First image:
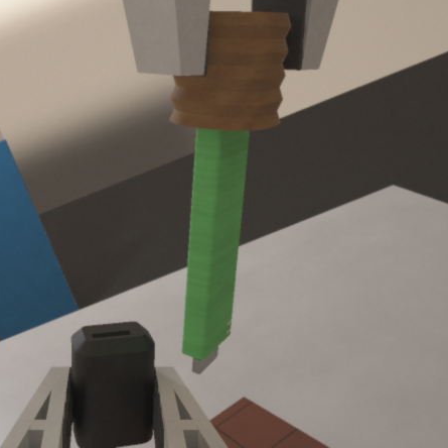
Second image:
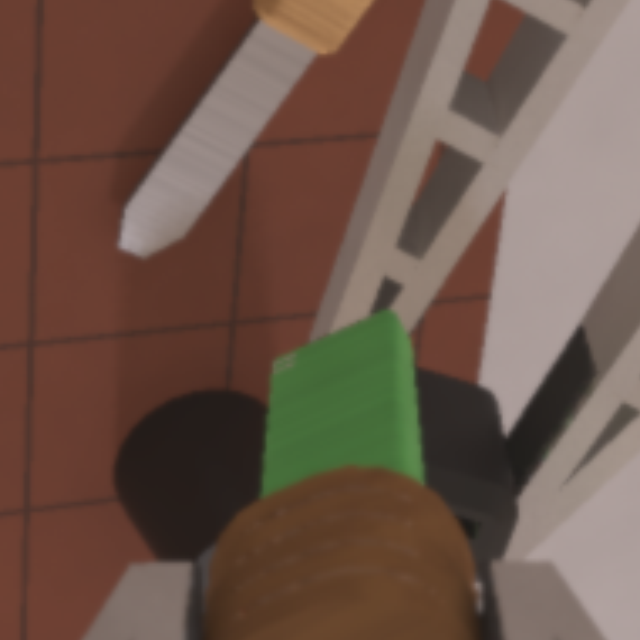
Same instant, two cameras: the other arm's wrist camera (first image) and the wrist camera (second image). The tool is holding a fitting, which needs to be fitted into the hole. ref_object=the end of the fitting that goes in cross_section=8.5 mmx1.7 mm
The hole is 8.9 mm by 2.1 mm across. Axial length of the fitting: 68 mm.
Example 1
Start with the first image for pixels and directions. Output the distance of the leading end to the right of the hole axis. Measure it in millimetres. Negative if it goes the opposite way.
20.2
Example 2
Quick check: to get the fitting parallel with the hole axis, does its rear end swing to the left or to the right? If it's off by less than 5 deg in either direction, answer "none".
none
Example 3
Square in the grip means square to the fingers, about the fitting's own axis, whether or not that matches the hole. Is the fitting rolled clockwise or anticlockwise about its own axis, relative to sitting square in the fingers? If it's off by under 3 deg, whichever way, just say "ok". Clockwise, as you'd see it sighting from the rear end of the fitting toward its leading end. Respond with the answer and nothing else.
Anticlockwise
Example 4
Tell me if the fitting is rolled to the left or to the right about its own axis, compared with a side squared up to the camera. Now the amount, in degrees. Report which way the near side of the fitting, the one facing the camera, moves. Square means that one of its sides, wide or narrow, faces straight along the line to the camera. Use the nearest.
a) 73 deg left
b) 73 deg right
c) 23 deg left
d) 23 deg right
c
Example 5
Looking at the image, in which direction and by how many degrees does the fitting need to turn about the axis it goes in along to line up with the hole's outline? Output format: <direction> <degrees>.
clockwise 44
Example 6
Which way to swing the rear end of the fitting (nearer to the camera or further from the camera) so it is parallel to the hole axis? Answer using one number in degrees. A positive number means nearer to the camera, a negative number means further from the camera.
-1
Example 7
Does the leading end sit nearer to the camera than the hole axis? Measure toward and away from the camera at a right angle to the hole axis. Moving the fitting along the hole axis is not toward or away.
Yes
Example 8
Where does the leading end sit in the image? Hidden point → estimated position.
(204, 364)
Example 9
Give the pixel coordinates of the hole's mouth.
(111, 334)
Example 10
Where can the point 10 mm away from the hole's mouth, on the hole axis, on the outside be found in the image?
(111, 293)
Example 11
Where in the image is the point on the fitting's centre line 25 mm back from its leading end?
(214, 250)
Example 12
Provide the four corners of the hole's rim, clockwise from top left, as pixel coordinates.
(91, 333), (129, 330), (131, 334), (92, 338)
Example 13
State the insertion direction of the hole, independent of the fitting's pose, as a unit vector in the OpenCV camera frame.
[0.00, 0.96, 0.29]
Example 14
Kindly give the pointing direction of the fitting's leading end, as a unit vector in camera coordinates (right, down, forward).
[-0.02, 0.95, 0.31]
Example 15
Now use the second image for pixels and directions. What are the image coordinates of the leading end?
(341, 336)
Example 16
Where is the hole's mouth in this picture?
(438, 519)
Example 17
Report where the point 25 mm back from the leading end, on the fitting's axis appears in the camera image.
(341, 442)
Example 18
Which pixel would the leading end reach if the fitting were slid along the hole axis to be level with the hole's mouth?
(341, 335)
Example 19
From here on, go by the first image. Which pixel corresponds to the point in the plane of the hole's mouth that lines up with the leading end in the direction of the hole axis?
(204, 365)
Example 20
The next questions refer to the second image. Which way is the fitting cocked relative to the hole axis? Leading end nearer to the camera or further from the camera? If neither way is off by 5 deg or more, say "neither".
neither
